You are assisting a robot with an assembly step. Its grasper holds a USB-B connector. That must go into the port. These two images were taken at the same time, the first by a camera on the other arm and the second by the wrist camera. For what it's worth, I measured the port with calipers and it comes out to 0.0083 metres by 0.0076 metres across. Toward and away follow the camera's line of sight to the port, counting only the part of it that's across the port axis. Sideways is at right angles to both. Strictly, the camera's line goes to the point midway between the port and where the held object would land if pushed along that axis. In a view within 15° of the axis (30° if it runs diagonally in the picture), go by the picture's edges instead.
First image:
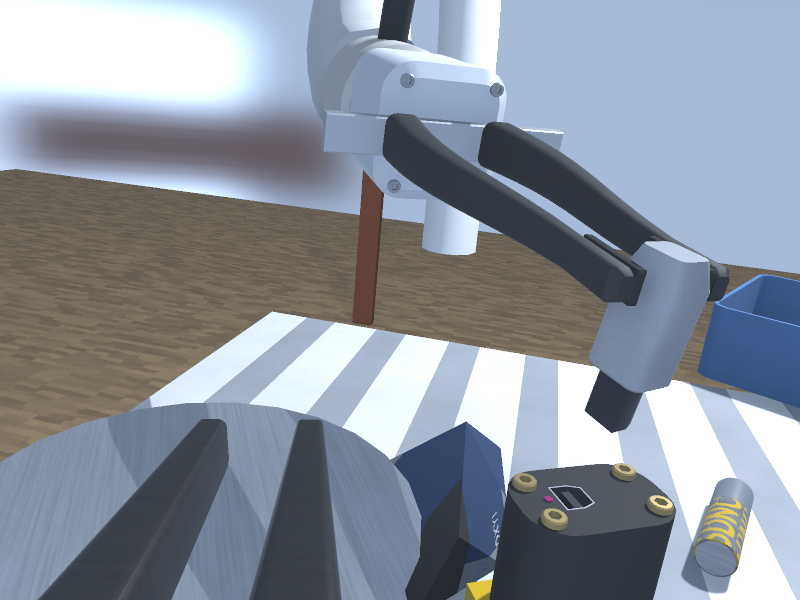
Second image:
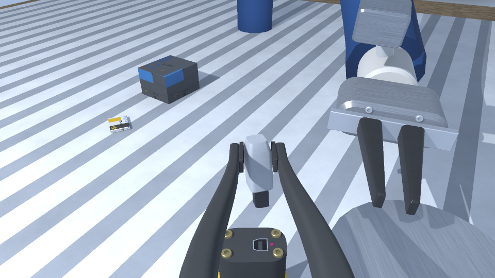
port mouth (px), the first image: [572, 496]
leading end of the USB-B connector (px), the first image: [608, 419]
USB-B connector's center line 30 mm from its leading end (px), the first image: [658, 295]
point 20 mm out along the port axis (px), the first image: [587, 422]
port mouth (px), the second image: [260, 244]
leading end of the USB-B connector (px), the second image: [260, 203]
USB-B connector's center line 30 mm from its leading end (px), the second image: [257, 155]
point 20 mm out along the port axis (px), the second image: [260, 219]
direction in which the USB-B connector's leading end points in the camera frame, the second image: [0.08, 0.90, 0.42]
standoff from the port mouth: 24.7 mm
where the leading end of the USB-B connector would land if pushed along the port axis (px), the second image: [260, 235]
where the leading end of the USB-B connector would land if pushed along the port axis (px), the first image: [588, 516]

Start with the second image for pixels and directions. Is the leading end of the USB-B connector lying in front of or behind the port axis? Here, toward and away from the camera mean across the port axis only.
behind

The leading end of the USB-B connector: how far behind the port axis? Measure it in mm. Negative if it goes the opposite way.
7.2

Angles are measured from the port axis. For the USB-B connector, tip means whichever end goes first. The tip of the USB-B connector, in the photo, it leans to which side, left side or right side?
right

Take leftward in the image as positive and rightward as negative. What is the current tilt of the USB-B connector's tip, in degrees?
-4°

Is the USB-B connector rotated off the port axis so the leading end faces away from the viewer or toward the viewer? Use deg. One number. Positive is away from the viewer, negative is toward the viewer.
-8

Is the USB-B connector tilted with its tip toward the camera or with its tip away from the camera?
It's tilted 8° with its tip toward the camera.

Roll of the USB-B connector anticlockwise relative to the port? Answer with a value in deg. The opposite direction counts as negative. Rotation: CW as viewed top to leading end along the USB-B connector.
14
